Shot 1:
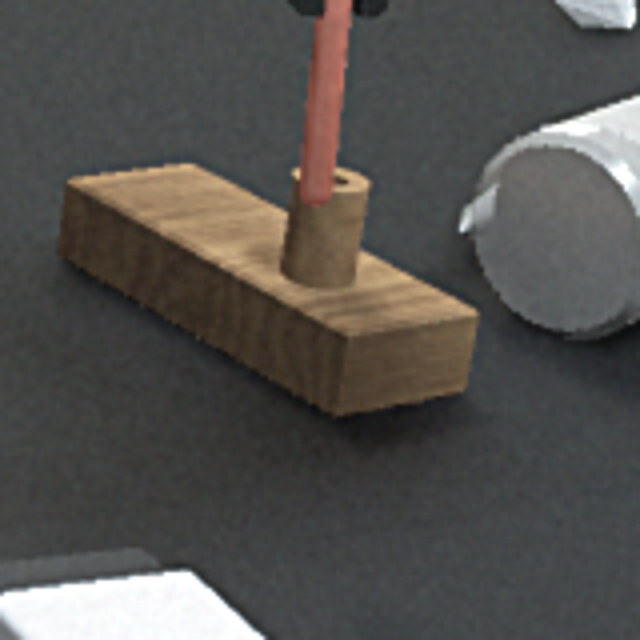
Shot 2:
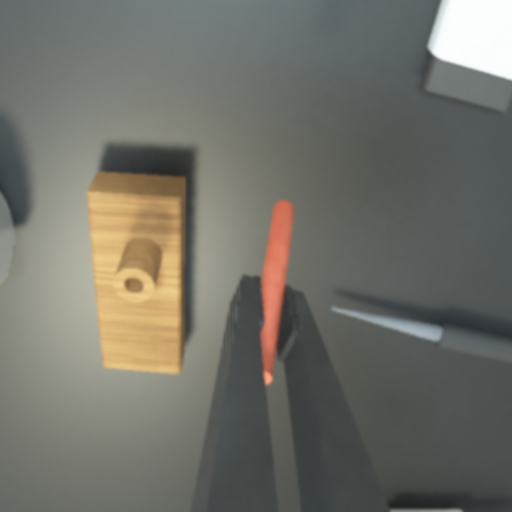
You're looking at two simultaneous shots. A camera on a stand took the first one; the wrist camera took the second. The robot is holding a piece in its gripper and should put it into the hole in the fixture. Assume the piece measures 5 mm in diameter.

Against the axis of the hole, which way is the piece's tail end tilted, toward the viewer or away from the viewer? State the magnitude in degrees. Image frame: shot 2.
away, 11°

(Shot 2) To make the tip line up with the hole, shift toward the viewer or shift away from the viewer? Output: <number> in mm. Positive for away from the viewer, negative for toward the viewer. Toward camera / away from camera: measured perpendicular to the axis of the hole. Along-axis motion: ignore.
42.6

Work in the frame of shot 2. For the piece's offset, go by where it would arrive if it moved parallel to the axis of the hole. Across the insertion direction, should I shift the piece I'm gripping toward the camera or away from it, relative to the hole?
I should shift it away from the camera.

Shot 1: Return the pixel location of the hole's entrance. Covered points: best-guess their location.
(331, 178)

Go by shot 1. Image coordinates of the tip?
(314, 206)

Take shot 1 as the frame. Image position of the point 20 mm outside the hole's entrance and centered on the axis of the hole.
(349, 62)

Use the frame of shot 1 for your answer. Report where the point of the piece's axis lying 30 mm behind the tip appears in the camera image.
(334, 1)

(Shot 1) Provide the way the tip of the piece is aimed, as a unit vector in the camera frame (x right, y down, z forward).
[-0.09, 1.00, 0.02]

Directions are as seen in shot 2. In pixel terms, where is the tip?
(284, 204)

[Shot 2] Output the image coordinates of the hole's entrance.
(133, 285)

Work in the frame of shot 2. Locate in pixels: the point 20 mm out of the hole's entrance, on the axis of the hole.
(121, 329)

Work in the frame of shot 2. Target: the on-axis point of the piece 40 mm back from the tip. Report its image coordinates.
(265, 330)

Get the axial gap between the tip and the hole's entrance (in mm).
13.3 mm

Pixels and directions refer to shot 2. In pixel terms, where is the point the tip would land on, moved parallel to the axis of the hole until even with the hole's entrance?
(283, 179)

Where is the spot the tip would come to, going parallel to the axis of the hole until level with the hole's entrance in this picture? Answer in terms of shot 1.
(300, 292)

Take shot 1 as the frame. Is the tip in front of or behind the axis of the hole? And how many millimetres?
in front, 56.0 mm

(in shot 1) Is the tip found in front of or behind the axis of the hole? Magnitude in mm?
in front, 56.0 mm
